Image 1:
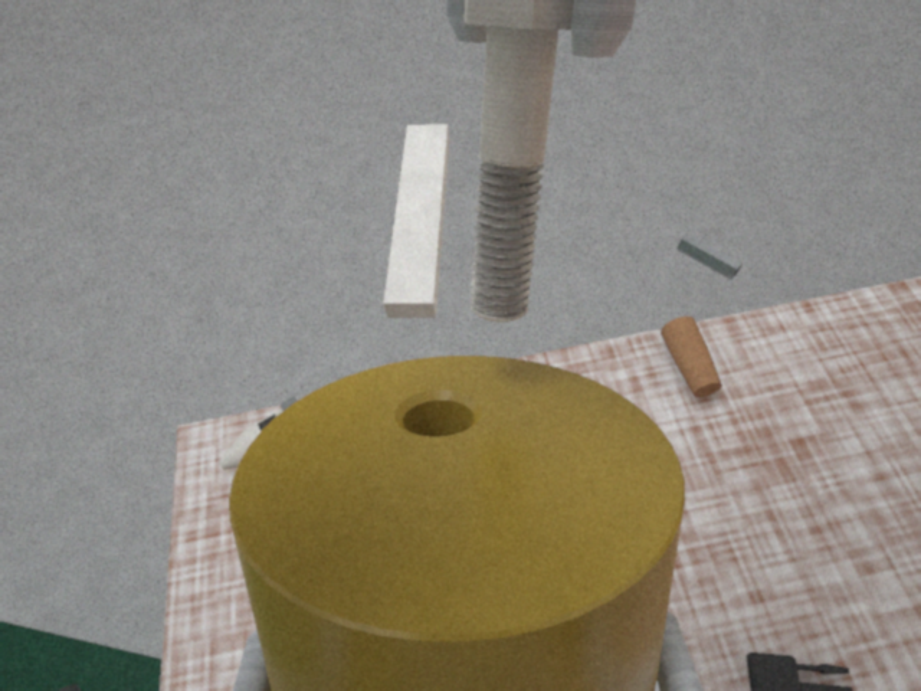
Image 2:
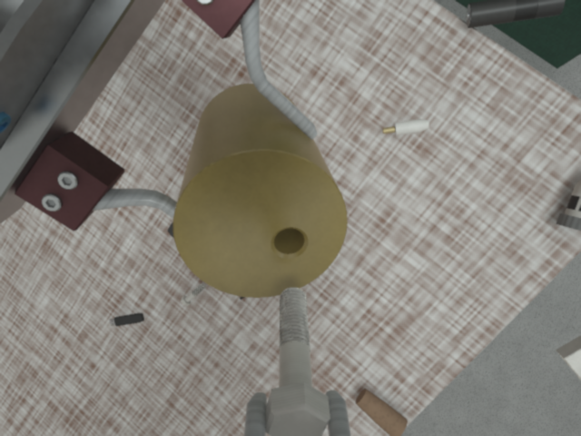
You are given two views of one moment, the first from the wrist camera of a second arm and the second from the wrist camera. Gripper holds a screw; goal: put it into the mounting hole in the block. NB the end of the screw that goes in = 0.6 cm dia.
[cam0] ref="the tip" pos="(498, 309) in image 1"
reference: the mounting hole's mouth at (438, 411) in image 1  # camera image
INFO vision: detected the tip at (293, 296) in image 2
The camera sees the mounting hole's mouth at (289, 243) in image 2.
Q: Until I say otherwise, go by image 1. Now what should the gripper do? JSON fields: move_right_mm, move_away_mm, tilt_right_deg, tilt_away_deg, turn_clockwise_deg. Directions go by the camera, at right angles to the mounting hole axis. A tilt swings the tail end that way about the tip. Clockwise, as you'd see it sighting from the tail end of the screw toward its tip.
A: {"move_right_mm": -6.3, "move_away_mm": -5.9, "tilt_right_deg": -4, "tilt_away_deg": 4, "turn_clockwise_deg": 0}

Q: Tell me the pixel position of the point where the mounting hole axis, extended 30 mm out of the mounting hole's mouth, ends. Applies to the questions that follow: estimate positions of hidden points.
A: (420, 81)

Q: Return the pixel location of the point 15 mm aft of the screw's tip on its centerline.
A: (511, 158)

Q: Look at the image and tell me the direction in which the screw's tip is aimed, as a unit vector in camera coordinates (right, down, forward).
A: [-0.05, 0.87, 0.50]

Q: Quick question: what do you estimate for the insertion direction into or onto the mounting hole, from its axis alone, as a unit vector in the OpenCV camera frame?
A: [0.03, 0.90, 0.43]

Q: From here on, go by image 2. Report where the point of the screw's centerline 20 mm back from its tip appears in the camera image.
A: (295, 373)

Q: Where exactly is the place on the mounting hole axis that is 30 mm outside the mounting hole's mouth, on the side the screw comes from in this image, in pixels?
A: (311, 346)

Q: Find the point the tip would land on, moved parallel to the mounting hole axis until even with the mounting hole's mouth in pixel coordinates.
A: (288, 273)

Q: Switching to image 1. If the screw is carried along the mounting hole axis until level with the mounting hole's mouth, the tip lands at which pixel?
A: (499, 380)
